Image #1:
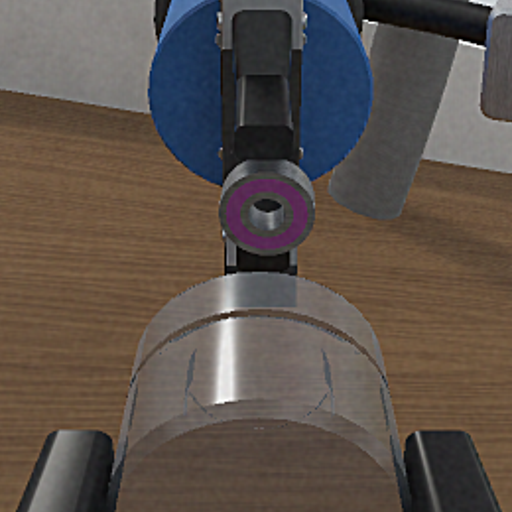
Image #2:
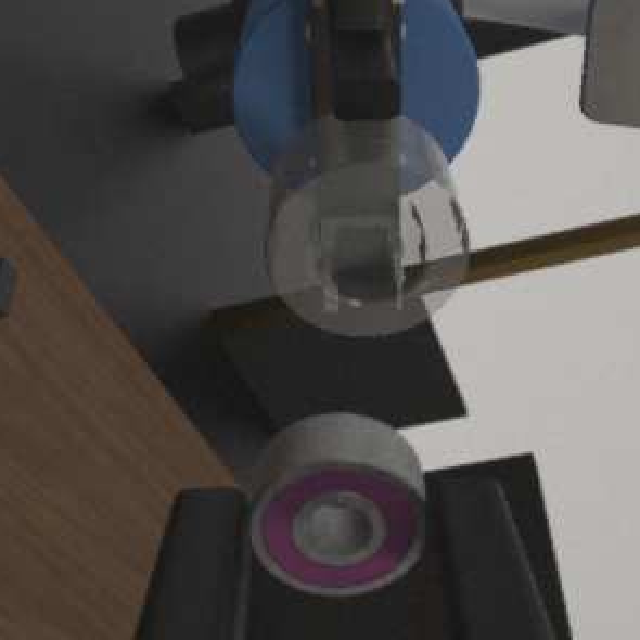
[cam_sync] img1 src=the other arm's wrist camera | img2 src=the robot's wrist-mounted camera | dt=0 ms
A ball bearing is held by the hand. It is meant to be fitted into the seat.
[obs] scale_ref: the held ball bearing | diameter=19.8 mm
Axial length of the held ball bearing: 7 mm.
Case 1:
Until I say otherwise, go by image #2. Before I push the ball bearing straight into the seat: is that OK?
Not yet. Tilt the ball bearing's back end 2° away from the camera, pivoting on its leading end. Move the ball bearing 6.1 mm right and 1.8 mm away from the camera. Then guide it straight in.
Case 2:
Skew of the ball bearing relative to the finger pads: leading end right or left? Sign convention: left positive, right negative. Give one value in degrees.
-1
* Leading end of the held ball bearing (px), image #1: (266, 214)
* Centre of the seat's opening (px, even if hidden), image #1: (258, 372)
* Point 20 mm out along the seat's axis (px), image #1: (258, 284)
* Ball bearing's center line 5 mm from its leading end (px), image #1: (267, 202)
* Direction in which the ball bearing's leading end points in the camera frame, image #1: [-0.04, 0.39, -0.92]
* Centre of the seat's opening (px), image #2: (367, 254)
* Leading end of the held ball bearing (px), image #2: (337, 482)
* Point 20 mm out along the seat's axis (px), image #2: (374, 326)
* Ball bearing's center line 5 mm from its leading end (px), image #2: (338, 516)
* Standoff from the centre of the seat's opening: 50.9 mm
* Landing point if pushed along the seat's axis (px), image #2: (331, 247)
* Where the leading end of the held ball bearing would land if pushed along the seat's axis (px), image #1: (270, 404)
